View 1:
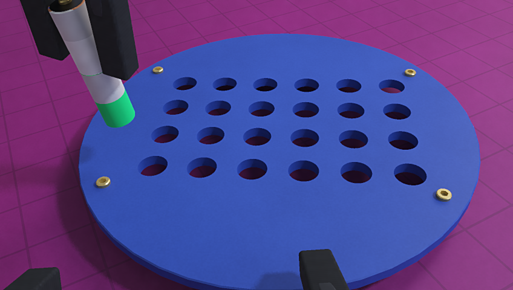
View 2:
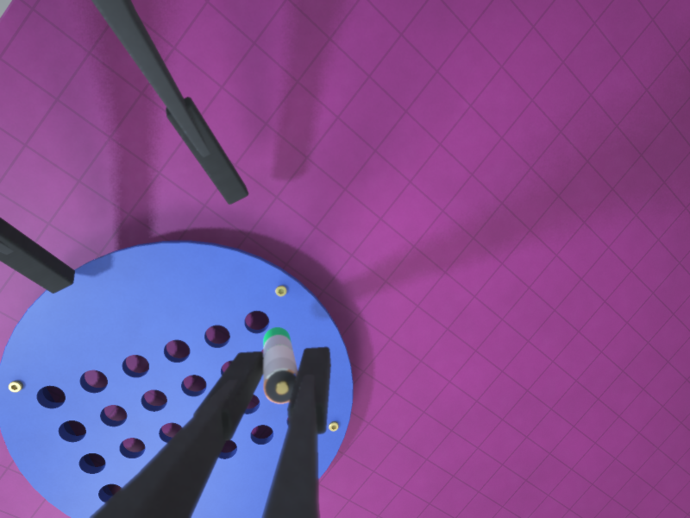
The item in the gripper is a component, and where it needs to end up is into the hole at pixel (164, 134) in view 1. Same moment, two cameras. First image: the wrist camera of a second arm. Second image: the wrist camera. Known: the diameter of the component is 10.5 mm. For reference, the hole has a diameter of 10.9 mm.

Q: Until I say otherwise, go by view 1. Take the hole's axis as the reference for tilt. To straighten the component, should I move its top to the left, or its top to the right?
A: Top to the right

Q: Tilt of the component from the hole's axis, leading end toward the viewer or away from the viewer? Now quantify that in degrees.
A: away, 4 degrees

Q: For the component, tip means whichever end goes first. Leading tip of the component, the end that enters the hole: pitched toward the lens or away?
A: Away

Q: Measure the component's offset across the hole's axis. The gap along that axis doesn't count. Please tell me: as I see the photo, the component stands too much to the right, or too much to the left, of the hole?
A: Too much to the left

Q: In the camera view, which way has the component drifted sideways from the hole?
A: To the left

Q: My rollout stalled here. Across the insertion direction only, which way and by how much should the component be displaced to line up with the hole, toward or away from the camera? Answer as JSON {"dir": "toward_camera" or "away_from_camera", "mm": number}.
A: {"dir": "away_from_camera", "mm": 10.5}

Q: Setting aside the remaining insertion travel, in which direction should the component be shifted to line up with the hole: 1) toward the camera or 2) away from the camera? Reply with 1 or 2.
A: 2

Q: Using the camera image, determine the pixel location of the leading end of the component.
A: [120, 117]

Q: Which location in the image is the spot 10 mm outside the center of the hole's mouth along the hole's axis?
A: [160, 113]

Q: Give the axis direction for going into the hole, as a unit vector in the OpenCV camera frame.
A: [0.05, 0.76, 0.65]

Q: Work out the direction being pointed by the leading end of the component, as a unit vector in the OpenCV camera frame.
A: [0.14, 0.69, 0.71]

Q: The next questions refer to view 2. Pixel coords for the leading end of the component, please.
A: [276, 339]

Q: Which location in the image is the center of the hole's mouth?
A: [271, 356]

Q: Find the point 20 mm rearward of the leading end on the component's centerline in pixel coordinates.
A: [278, 357]

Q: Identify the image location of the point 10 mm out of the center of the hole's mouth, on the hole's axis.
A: [270, 367]

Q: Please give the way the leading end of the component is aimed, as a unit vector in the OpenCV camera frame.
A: [-0.21, -0.10, 0.97]

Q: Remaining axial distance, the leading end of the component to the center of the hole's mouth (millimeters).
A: 19.4 mm

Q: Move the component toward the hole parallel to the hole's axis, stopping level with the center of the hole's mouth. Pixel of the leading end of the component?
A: [277, 321]

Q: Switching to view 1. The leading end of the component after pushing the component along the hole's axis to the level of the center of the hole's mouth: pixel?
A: [132, 159]

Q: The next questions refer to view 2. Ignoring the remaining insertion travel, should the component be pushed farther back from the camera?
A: Yes.
